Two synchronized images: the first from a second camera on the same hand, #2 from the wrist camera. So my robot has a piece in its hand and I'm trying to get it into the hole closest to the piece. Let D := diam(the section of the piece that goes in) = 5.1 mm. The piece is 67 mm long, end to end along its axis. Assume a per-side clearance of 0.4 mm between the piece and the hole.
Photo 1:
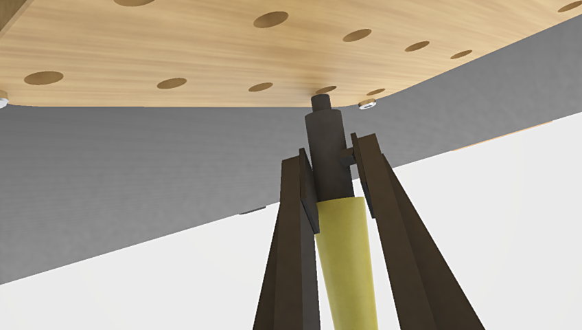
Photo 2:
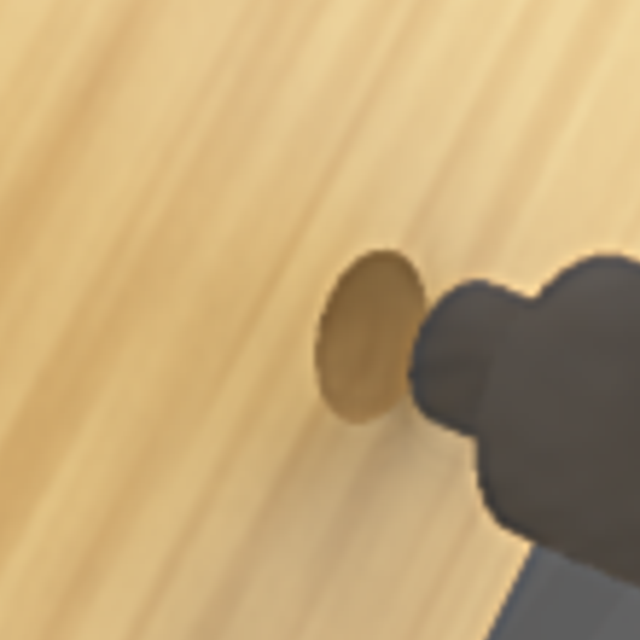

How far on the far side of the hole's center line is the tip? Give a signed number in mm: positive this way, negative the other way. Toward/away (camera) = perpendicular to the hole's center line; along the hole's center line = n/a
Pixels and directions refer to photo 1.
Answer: 4

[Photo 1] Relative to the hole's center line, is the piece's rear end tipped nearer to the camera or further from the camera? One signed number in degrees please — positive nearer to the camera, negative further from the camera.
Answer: 3

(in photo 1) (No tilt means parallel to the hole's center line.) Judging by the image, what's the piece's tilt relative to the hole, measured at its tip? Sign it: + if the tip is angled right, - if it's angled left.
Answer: 6°

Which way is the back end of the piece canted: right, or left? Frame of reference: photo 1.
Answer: It's canted left.
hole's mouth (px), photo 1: (325, 89)
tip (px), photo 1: (319, 96)
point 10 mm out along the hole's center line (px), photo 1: (336, 126)
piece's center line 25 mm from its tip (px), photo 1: (334, 188)
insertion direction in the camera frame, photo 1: [-0.26, -0.96, 0.12]
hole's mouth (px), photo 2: (372, 336)
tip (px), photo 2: (456, 350)
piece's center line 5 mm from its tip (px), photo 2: (572, 396)
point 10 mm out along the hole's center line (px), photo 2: (619, 395)
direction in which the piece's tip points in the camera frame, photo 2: [-0.77, -0.33, 0.55]
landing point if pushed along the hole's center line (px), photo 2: (445, 347)
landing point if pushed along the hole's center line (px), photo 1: (319, 95)
